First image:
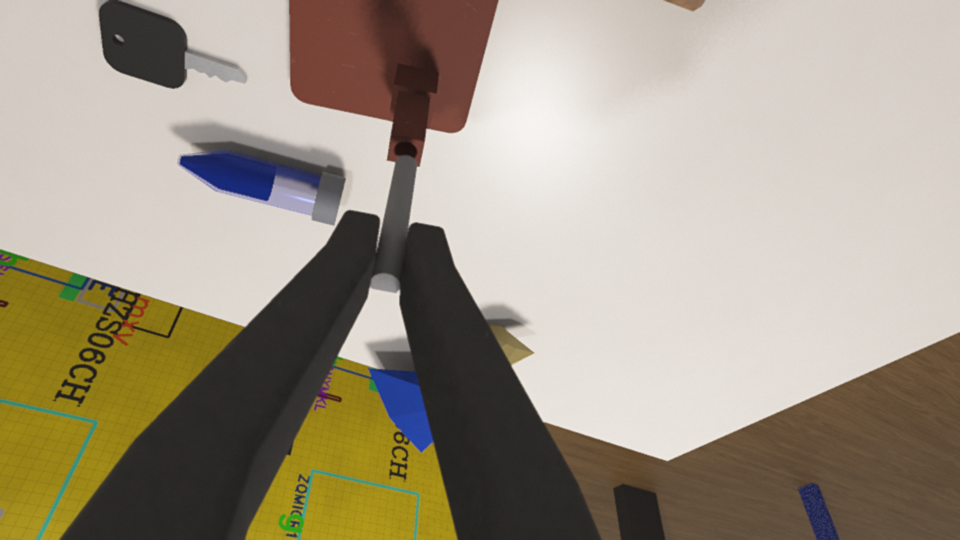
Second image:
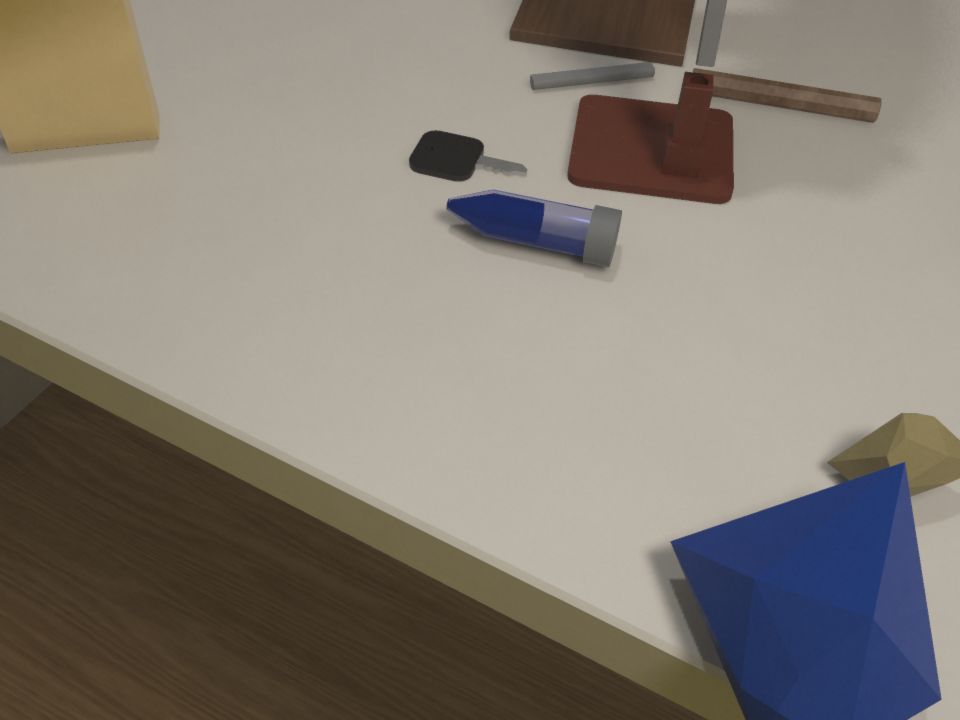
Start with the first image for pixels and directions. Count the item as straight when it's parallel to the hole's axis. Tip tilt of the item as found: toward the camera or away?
As found, the tip is tilted 9° away from the camera.
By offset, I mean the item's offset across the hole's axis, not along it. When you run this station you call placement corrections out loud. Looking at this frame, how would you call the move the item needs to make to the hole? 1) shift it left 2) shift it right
1
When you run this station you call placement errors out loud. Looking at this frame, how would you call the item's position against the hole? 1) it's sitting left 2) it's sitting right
2
